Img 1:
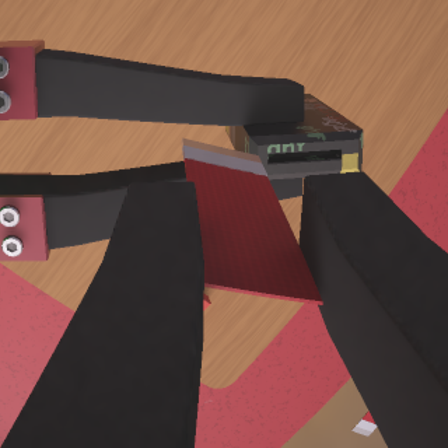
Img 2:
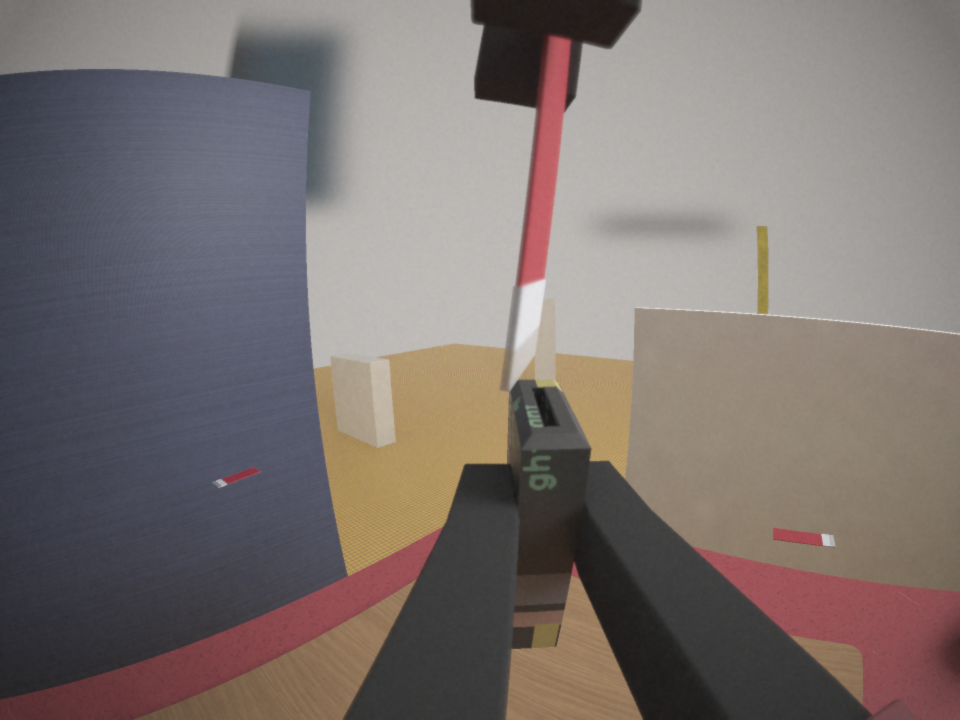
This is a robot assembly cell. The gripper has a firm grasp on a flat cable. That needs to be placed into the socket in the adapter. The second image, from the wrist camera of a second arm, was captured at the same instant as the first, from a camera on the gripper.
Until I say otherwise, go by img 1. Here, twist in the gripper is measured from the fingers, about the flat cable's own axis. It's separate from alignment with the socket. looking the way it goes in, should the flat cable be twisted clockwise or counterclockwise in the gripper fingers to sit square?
counterclockwise

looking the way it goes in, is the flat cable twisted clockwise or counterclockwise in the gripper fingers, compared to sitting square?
clockwise

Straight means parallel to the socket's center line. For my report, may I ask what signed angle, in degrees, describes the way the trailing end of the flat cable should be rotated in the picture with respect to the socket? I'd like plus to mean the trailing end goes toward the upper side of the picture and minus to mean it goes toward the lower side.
+6°

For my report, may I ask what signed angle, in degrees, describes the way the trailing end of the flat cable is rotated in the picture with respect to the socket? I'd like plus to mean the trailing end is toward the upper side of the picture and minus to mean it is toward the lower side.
-6°

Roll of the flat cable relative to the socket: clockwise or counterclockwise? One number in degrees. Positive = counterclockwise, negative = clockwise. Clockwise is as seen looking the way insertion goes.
-17

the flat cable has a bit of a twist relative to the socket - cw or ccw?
cw

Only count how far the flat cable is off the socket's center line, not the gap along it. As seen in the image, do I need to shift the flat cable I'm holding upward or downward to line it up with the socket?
downward

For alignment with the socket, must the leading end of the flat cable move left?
no

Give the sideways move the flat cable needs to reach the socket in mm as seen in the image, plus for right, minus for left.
+20.9 mm

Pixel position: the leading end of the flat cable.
[220, 149]

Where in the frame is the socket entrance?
[306, 156]

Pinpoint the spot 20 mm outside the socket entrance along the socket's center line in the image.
[330, 183]

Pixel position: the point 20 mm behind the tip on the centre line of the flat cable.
[233, 192]

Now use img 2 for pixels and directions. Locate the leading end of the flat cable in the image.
[520, 369]

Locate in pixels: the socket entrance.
[543, 404]

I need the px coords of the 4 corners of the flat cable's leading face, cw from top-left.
[528, 353], [534, 354], [508, 391], [499, 390]

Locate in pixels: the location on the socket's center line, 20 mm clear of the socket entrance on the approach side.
[548, 287]

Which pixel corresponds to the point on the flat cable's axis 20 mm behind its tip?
[543, 191]

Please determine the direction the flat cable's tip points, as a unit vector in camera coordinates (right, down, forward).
[-0.11, 0.96, 0.27]

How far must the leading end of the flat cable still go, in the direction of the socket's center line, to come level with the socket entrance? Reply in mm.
13.1 mm

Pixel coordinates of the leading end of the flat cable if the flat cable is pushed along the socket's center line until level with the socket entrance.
[516, 468]

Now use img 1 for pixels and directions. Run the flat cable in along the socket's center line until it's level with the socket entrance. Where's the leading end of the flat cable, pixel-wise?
[214, 133]

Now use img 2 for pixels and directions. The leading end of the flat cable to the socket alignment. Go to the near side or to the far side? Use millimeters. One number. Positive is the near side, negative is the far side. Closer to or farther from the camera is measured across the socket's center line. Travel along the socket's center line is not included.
-21.5

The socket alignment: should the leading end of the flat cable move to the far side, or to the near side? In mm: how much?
21.5 mm to the far side
